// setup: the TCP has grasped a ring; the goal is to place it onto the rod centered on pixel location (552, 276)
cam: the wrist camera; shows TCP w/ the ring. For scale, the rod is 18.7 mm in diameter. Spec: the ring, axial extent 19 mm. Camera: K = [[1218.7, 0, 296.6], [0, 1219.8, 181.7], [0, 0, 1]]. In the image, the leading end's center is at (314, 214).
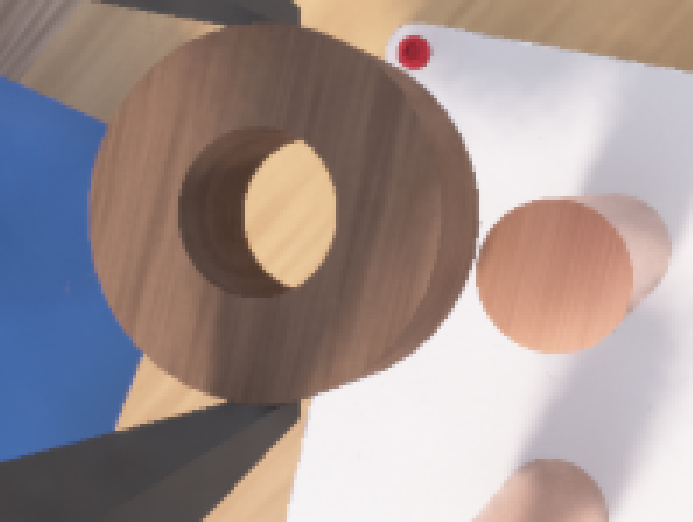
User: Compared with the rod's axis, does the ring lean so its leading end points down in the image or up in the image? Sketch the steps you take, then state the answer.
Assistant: Leading end at (314, 214)
10 mm back along its center line: (285, 213)
If it were straight, that would be at (285, 217)
The difference has a component of 3.5 px up in the image
At about 8.45 px/mm, that's 3.5 / 8.45 = 0.4 mm
Its tail end leans asin(0.4 / 10) = 2° that way, so its leading end points down in the image
Answer: Down

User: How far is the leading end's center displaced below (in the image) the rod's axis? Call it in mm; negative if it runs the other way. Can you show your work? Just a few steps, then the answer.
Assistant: Leading end at (314, 214), rod at (552, 276)
Gap along the axis ≈ 2.2 mm
Pushed straight on, it lands at (320, 214)
Its miss has a component of 57.4 px up in the image
Scale that way ≈ 8.11 px/mm
Offset = 57.4 / 8.11 = 7.1 mm
Answer: -7.1
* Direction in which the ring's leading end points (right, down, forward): [0.36, 0.04, 0.93]
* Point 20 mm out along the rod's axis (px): (521, 290)
